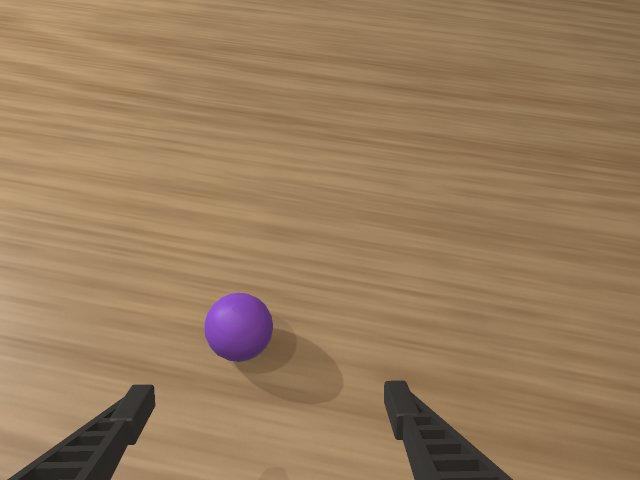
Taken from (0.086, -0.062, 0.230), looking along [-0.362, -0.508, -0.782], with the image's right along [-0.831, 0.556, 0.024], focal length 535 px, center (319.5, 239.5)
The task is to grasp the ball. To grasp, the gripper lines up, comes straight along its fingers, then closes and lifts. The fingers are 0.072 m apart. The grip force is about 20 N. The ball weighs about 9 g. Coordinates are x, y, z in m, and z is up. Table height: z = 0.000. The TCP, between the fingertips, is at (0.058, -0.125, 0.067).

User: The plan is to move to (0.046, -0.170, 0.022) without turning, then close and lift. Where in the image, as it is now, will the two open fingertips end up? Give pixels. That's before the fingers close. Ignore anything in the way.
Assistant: (162, 336) and (329, 334)

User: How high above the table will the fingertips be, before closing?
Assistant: 0.022 m

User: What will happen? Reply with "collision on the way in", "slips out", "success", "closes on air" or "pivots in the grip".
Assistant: slips out

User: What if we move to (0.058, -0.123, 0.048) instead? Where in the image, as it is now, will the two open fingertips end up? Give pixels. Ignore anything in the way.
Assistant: (169, 421) and (379, 417)

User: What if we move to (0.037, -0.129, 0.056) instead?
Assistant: (214, 367) and (419, 364)

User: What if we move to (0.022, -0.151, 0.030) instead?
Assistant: (230, 334) and (402, 332)

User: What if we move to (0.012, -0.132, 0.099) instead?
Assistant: (266, 254) and (499, 253)

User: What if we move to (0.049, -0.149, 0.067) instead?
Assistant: (151, 325) and (361, 323)

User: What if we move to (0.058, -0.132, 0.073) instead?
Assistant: (141, 369) and (372, 366)

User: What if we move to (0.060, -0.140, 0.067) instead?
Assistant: (130, 361) and (350, 358)
